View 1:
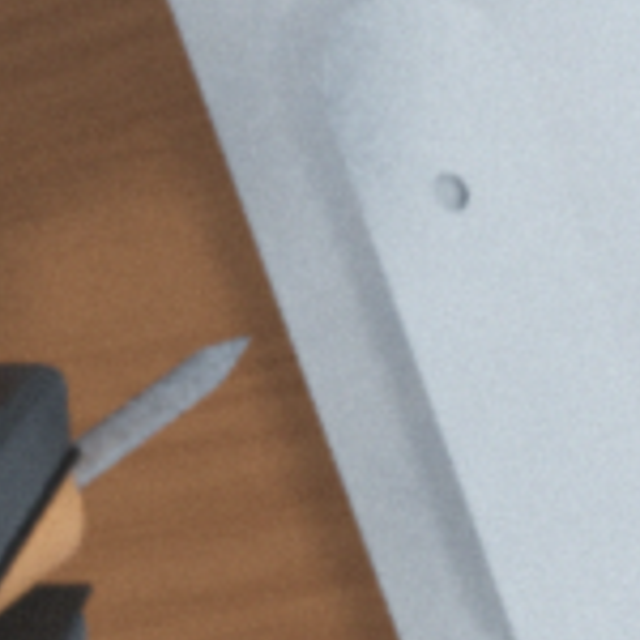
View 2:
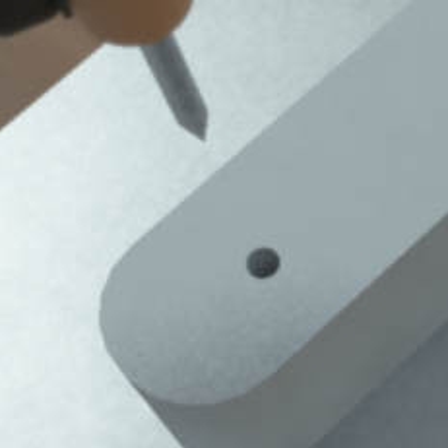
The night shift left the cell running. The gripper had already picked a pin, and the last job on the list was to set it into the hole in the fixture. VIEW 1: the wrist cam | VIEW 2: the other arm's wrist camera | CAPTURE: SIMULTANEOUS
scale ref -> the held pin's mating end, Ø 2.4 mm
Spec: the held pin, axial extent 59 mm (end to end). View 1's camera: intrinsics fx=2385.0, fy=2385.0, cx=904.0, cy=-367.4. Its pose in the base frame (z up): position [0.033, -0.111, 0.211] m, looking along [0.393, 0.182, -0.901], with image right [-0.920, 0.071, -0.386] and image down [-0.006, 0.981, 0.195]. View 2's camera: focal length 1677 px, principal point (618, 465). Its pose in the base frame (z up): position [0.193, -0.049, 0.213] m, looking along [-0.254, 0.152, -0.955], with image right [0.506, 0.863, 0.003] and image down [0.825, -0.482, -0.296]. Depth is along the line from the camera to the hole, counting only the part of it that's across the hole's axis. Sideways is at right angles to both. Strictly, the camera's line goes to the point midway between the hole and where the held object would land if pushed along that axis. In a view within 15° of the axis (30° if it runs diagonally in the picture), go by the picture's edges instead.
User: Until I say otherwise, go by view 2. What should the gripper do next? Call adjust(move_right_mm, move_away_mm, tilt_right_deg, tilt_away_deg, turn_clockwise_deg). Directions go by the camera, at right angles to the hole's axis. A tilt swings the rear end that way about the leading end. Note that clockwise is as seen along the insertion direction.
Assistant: adjust(0.0, 0.1, 0, 0, 0)
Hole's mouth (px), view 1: (450, 192)
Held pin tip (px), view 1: (246, 339)
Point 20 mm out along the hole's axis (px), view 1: (270, 323)
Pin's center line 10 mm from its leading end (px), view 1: (135, 420)
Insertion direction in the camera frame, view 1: [0.39, -0.20, 0.90]
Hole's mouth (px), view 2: (263, 263)
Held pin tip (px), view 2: (203, 139)
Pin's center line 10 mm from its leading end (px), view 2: (168, 67)
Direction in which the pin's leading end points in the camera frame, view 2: [-0.01, 0.30, 0.95]
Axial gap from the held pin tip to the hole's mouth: 22.2 mm
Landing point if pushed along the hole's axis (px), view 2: (263, 264)
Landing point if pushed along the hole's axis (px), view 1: (449, 192)
